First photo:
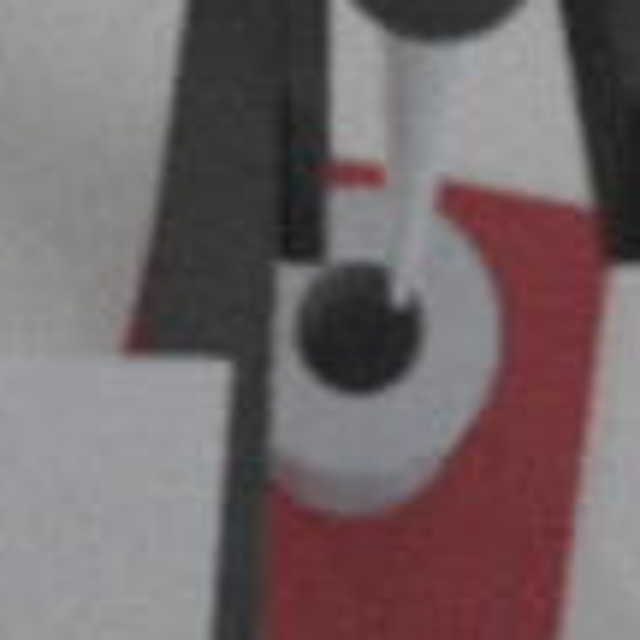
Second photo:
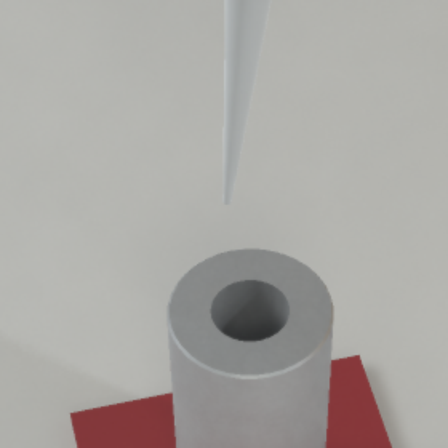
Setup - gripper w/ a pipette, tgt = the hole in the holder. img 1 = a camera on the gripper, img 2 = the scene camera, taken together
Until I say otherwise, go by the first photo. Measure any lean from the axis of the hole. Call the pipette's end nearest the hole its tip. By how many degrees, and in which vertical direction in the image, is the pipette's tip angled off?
11° down

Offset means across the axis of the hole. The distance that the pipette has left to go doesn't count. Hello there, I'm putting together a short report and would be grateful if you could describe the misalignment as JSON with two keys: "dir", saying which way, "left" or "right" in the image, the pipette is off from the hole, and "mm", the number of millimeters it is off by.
{"dir": "right", "mm": 2.8}

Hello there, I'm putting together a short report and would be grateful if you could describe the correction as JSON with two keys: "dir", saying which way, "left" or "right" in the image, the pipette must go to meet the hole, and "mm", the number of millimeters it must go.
{"dir": "left", "mm": 2.8}

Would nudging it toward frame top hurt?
No
